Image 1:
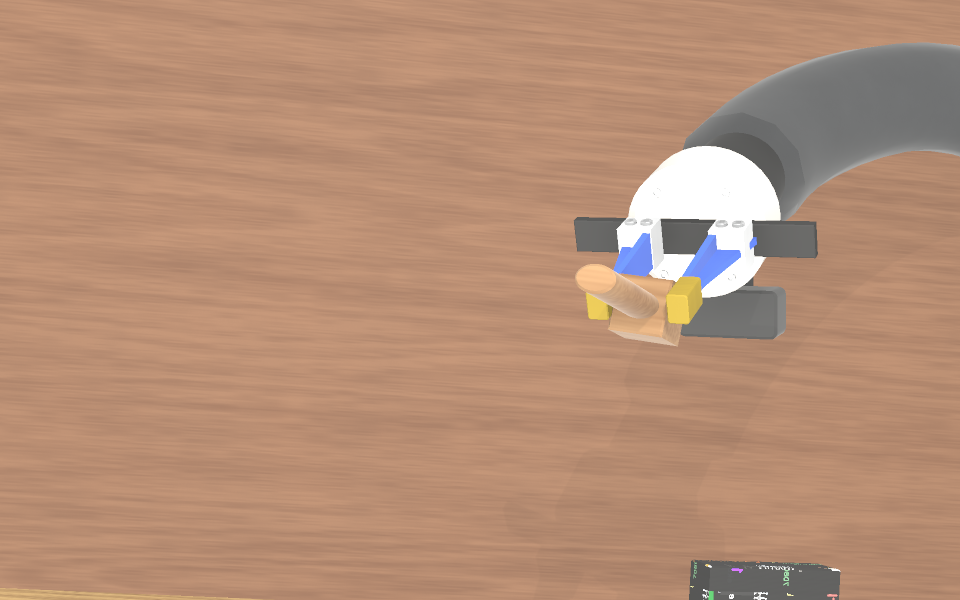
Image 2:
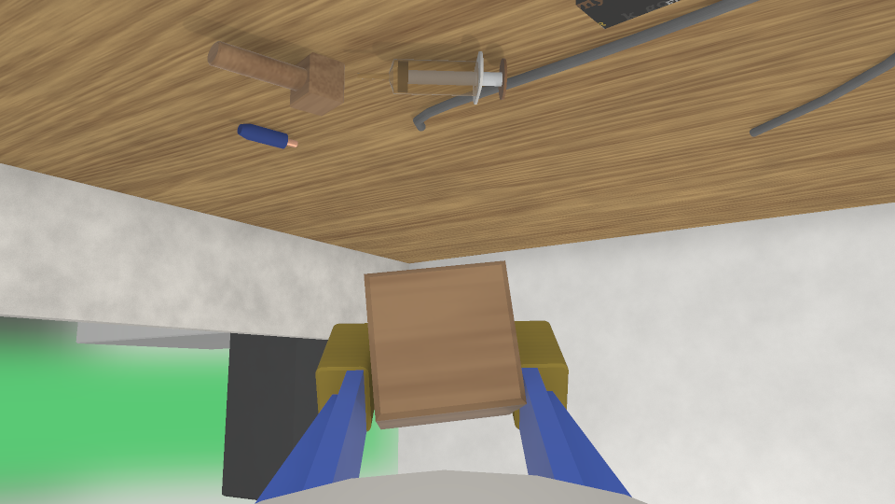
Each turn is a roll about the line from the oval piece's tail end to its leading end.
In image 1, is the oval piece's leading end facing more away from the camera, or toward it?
toward

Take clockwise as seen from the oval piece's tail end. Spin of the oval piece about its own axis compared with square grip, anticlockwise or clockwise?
anticlockwise

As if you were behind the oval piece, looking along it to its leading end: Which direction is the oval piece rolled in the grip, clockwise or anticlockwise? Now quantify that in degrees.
5.7 degrees anticlockwise
